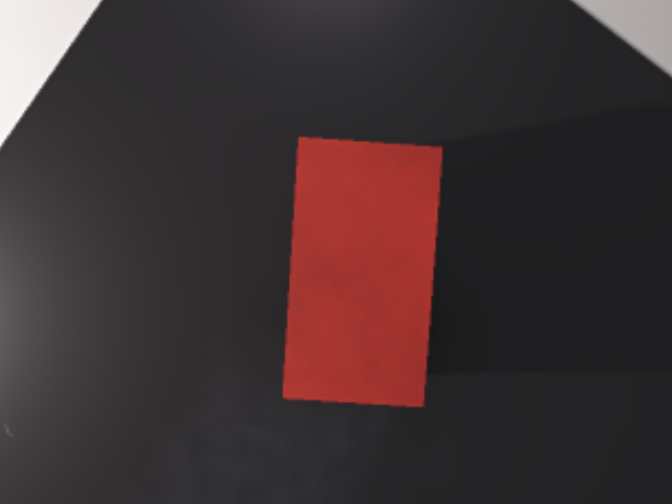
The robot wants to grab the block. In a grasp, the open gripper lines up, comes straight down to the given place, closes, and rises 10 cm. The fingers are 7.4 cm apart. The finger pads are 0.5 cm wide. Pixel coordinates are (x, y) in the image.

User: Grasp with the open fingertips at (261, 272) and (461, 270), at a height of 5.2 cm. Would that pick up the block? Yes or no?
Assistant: Yes
